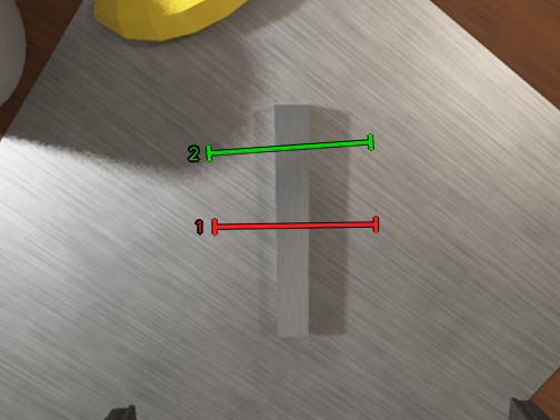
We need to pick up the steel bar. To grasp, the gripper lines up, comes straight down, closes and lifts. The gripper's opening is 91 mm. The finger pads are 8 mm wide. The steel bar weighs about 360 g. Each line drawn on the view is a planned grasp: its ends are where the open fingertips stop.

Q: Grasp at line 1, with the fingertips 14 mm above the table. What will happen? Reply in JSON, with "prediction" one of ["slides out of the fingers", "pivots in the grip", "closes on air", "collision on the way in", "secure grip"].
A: {"prediction": "secure grip"}
